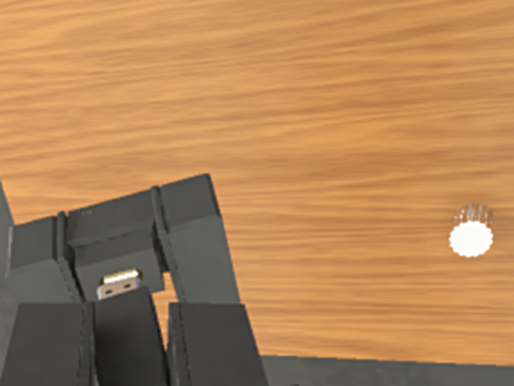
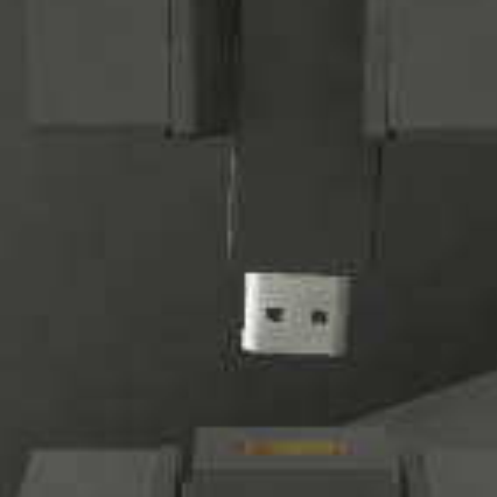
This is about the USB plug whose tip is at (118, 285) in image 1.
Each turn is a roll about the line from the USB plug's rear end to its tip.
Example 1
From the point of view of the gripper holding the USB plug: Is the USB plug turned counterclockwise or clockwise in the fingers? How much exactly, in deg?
counterclockwise, 17°
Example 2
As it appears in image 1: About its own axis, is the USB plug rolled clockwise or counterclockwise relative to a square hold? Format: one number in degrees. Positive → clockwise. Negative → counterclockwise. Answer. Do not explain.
-17
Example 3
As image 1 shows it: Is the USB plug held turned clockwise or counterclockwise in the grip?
counterclockwise
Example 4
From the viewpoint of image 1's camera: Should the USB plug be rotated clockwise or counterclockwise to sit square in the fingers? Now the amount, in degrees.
clockwise, 17°
